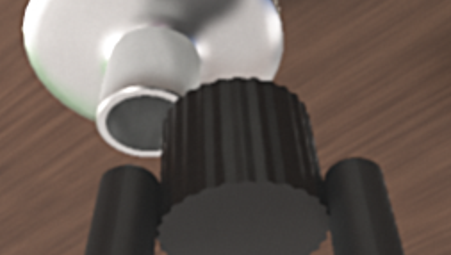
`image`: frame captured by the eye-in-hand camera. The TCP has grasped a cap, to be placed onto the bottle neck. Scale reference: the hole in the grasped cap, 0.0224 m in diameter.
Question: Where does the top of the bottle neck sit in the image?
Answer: (147, 124)

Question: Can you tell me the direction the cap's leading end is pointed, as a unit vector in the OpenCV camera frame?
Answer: [-0.08, -0.60, 0.80]

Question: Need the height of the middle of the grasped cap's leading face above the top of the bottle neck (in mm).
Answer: 7.5

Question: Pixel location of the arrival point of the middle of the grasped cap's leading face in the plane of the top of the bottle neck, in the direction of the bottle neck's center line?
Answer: (235, 98)

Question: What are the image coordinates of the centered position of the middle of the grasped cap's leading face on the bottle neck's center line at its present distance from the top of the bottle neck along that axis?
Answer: (144, 154)

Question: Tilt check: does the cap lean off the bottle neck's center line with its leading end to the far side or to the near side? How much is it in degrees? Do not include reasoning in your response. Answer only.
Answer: 1.3° to the near side

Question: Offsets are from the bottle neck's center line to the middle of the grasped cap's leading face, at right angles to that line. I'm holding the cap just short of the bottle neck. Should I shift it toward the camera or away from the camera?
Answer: I should shift it away from the camera.

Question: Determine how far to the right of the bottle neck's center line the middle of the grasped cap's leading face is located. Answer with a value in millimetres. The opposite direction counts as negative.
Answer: +17.0

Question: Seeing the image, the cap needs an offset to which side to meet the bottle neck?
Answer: The left
